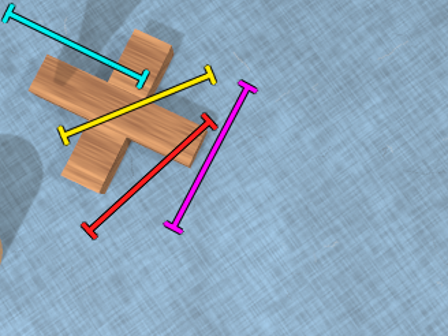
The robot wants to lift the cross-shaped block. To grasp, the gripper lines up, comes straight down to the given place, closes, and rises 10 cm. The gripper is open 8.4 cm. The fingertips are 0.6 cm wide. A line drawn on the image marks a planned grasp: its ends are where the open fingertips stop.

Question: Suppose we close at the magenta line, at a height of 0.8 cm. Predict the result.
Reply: The fingers miss it, and close on air.
